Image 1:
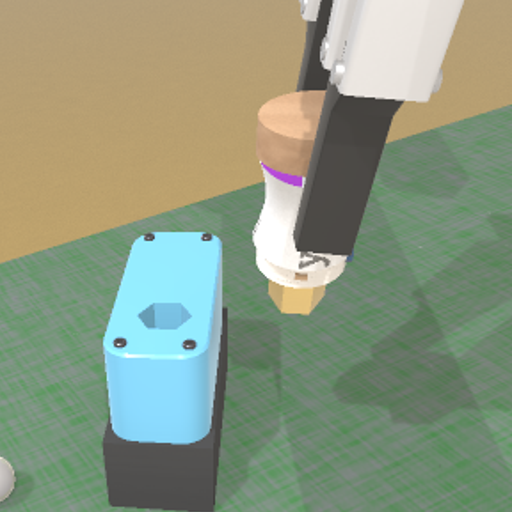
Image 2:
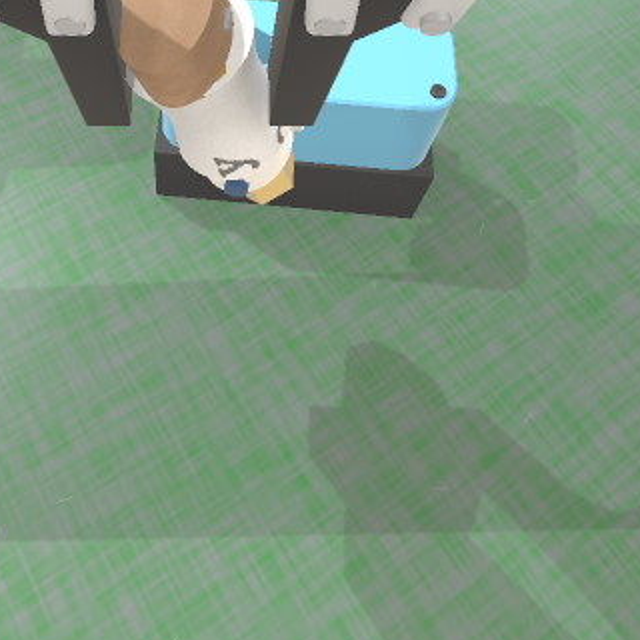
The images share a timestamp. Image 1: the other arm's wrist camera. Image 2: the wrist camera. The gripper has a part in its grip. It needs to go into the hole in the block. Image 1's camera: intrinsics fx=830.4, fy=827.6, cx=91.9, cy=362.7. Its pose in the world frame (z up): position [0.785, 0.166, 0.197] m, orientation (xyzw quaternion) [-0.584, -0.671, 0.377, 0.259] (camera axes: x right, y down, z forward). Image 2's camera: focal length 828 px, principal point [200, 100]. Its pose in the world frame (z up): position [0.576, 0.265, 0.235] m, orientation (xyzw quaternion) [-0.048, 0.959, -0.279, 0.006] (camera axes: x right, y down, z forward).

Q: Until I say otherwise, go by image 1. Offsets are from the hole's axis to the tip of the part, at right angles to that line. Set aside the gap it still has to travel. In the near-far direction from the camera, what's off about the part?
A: It's too far from the camera.
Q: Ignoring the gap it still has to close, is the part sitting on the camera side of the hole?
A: No
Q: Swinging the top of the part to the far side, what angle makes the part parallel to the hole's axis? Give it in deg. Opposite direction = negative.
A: 19
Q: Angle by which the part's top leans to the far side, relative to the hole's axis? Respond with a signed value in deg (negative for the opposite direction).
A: -19
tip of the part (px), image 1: [295, 296]
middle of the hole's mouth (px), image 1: [164, 315]
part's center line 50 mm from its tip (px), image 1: [312, 169]
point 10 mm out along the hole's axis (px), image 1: [163, 287]
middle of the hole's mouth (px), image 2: [243, 46]
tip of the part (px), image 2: [264, 174]
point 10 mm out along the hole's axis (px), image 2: [245, 23]
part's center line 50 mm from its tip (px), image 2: [195, 56]
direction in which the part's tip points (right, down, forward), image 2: [0.32, 0.51, 0.80]
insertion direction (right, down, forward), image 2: [-0.01, 0.54, 0.84]
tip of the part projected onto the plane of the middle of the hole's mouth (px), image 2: [263, 180]
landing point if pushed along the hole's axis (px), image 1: [295, 305]
